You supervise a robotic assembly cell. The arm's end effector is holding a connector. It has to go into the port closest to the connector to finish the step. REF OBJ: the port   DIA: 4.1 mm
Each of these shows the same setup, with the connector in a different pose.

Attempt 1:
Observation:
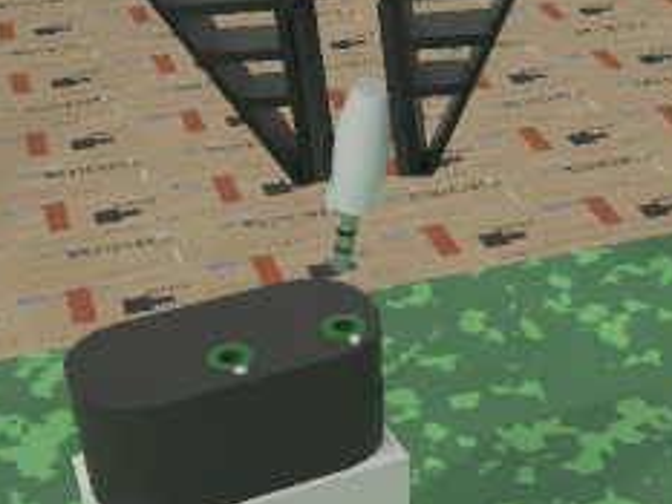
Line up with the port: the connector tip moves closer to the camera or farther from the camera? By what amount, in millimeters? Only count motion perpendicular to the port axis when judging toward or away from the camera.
0 mm
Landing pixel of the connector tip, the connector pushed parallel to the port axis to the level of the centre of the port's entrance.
(342, 327)
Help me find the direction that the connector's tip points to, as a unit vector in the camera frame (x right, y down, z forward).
[-0.20, 0.67, 0.72]

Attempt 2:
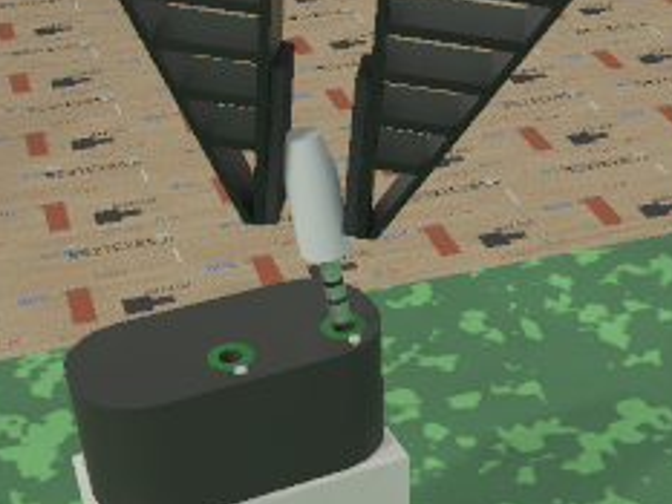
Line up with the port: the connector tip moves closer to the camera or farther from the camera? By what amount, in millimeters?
Farther, 3 mm
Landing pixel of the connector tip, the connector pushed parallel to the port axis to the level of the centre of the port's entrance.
(342, 335)
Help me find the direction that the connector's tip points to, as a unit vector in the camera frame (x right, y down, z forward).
[0.13, 0.77, 0.63]

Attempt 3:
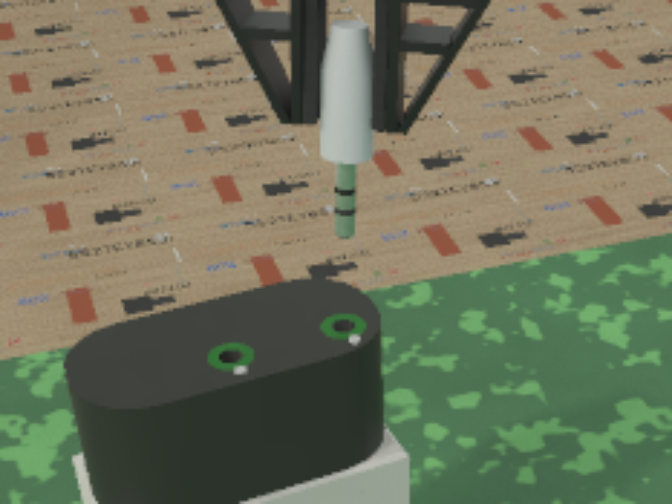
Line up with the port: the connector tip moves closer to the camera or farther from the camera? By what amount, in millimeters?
Closer, 1 mm
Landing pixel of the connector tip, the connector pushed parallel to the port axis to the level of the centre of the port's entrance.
(348, 323)
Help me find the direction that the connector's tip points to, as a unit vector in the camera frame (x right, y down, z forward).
[-0.06, 0.84, 0.54]

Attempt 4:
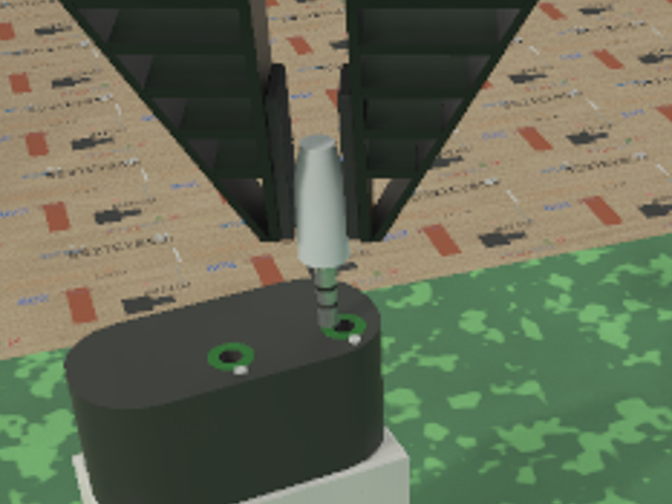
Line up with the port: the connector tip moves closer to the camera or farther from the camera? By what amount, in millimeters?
0 mm
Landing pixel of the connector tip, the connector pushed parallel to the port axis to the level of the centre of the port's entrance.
(328, 325)
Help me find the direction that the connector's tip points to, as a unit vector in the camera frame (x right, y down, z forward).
[0.00, 0.77, 0.64]

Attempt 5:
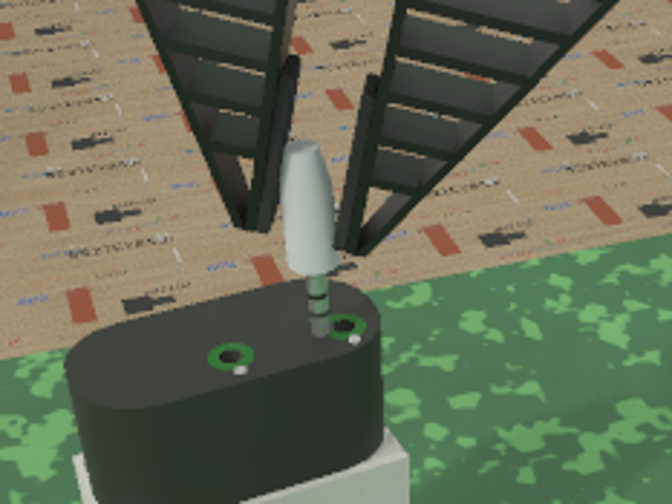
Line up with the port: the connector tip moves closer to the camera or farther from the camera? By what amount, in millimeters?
Farther, 2 mm
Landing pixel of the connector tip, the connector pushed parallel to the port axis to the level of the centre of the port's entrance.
(322, 335)
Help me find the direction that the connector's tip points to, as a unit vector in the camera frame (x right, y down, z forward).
[0.04, 0.79, 0.61]

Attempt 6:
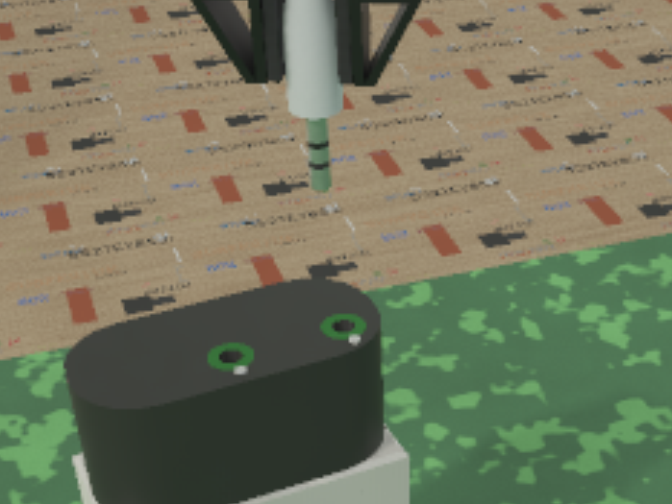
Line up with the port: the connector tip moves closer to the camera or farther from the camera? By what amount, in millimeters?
Closer, 3 mm
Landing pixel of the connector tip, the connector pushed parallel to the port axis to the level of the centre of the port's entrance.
(329, 318)
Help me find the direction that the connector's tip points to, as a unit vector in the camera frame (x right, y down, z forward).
[0.00, 0.77, 0.64]

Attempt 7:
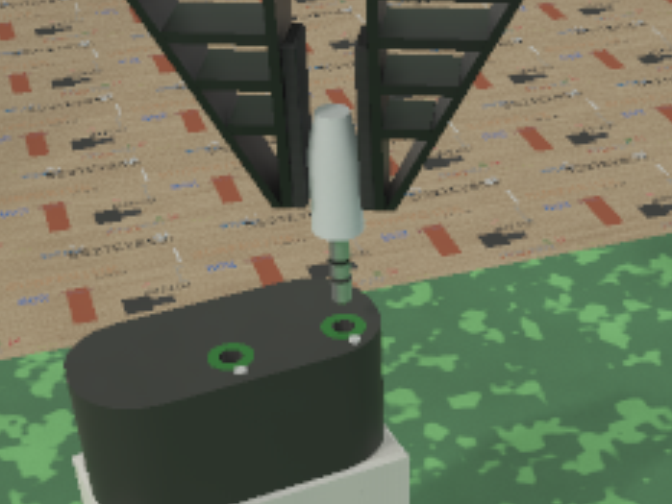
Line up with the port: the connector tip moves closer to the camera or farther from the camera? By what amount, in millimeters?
0 mm
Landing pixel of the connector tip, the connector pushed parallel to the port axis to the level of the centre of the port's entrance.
(343, 326)
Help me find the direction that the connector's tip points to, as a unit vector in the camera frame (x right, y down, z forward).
[0.00, 0.77, 0.64]

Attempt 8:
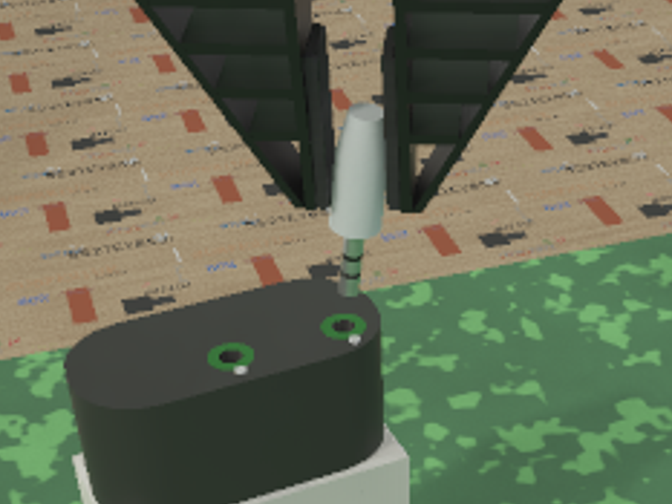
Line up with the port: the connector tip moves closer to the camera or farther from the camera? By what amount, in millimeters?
0 mm
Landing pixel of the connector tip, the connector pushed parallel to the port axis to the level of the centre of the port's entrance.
(350, 327)
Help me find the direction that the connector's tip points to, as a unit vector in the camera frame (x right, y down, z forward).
[-0.13, 0.71, 0.69]
